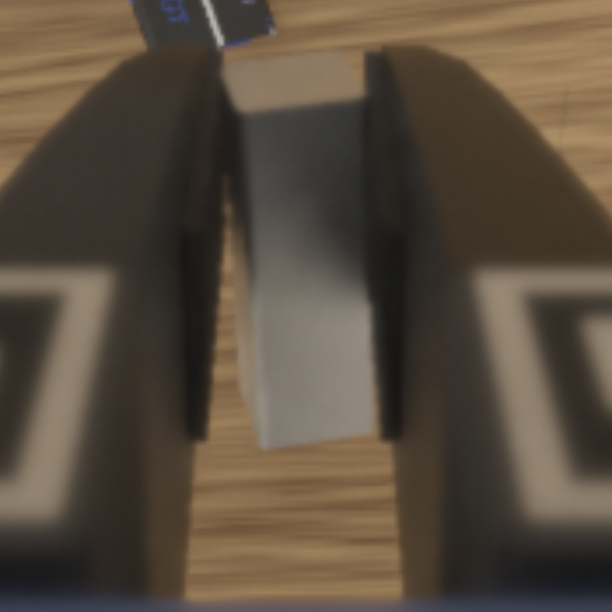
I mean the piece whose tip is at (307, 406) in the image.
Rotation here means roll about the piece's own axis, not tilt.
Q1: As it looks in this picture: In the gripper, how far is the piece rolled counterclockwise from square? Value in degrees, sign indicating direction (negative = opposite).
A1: 12
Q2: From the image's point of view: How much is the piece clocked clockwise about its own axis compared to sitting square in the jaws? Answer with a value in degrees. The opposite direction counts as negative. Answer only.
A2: -12
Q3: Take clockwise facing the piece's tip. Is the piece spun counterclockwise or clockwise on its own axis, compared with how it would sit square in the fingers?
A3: Clockwise
